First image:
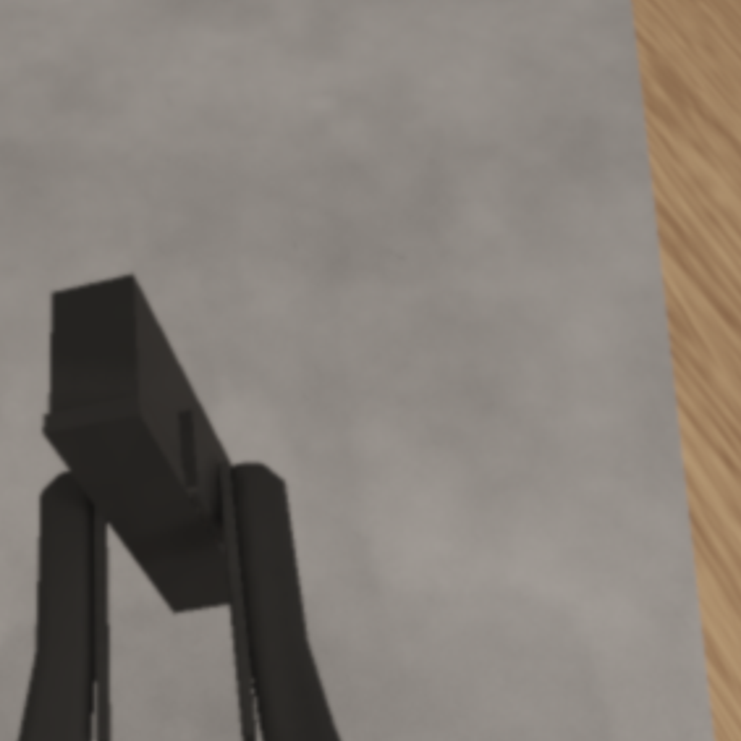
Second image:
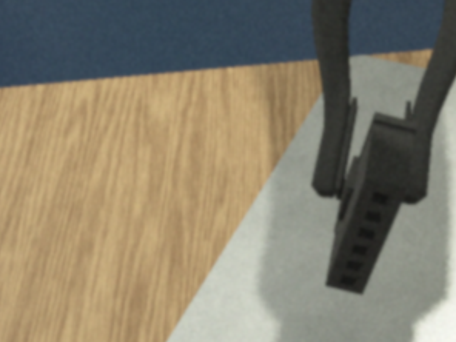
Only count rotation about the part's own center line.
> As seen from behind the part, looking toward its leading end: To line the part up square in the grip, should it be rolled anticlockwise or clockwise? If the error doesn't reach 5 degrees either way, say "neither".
Clockwise
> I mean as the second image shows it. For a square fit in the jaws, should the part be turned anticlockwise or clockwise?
Anticlockwise
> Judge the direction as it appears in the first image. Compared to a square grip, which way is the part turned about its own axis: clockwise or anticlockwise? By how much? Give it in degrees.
15 degrees anticlockwise
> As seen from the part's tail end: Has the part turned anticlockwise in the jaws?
Yes
